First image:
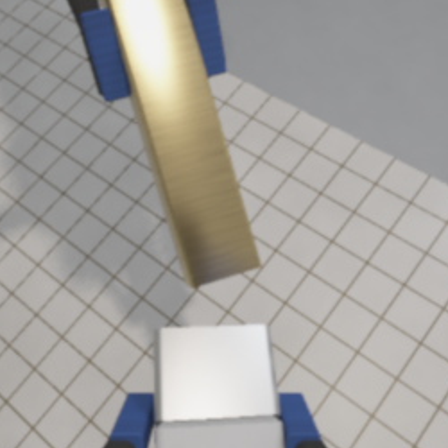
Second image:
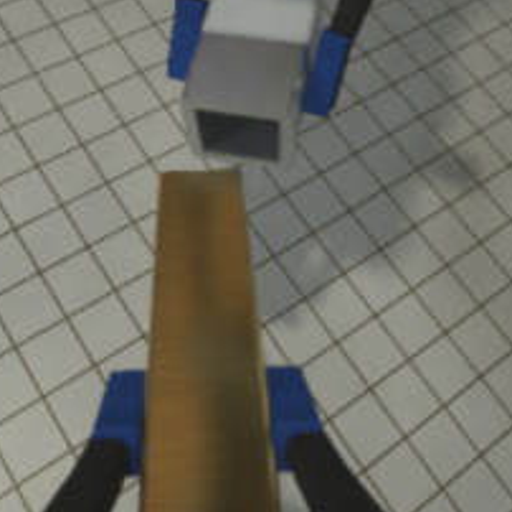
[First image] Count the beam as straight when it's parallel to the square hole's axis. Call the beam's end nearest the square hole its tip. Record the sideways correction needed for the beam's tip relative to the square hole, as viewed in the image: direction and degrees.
Left, 12°
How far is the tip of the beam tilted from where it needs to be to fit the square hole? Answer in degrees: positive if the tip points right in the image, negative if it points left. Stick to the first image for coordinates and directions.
+12°
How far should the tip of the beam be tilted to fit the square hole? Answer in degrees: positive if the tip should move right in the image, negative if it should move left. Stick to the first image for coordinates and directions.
-12°
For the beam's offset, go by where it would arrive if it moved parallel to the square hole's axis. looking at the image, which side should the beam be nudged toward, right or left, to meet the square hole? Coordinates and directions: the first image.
left
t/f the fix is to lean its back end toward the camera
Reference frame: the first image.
false
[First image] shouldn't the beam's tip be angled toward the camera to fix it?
yes
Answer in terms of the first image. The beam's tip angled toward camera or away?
away
